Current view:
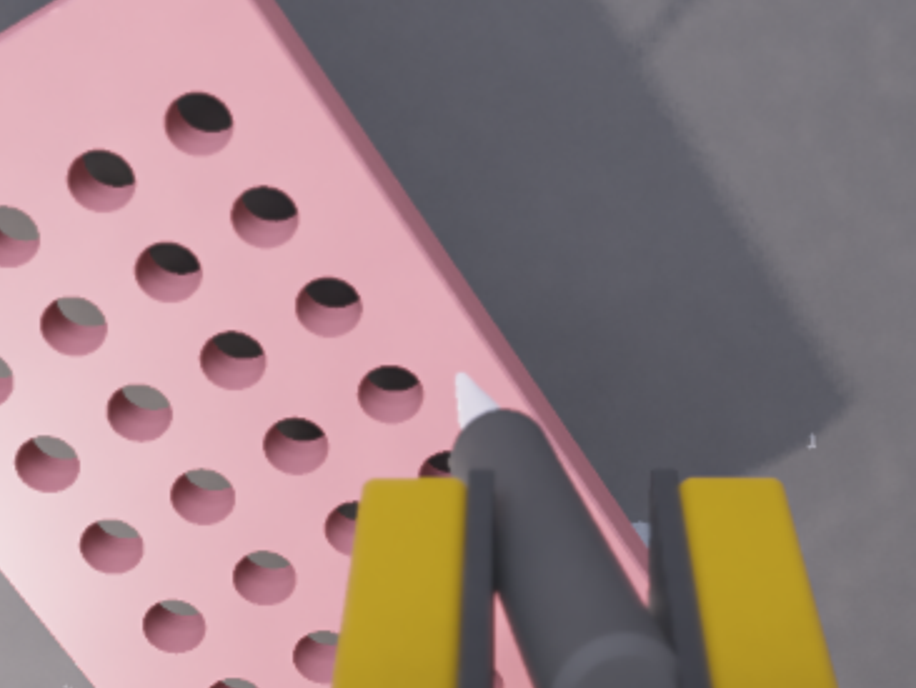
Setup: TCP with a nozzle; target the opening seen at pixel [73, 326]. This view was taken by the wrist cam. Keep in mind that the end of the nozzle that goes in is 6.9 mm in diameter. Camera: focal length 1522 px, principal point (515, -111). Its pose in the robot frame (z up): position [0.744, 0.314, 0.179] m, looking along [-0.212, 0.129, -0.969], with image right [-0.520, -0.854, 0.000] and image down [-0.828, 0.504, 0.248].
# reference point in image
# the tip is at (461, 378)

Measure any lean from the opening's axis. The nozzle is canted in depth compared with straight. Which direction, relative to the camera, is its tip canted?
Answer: Away from the camera
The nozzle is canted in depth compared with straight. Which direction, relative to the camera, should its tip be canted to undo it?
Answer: Toward the camera
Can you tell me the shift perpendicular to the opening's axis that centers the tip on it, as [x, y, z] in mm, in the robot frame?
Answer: [27.1, 35.3, 0.0]
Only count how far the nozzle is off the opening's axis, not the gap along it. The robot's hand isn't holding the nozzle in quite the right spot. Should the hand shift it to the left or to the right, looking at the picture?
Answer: It should shift it to the left.
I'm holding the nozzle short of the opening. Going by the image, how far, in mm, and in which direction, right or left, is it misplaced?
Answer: 43.8 mm, right
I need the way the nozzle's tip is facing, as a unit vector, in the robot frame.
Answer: [-0.11, 0.29, -0.95]
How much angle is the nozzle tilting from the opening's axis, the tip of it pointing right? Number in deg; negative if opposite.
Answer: -6
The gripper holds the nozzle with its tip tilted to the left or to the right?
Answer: The tip is tilted to the left.
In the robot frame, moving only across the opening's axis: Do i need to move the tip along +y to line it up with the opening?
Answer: yes
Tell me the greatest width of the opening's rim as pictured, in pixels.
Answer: 68 px
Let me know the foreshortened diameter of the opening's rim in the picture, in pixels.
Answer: 60 px
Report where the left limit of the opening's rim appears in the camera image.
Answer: (40, 317)
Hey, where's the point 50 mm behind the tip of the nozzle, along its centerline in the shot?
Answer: (556, 575)
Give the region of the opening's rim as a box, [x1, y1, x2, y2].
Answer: [39, 296, 107, 356]
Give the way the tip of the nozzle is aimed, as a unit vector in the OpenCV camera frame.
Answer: [-0.19, 0.00, 0.98]
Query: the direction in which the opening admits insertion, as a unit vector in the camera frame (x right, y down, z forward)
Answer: [0.00, -0.25, 0.97]
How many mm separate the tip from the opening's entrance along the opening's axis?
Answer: 3.0 mm
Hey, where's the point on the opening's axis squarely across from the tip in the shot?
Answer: (66, 340)
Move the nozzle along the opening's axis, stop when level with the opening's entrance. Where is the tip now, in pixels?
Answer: (462, 363)
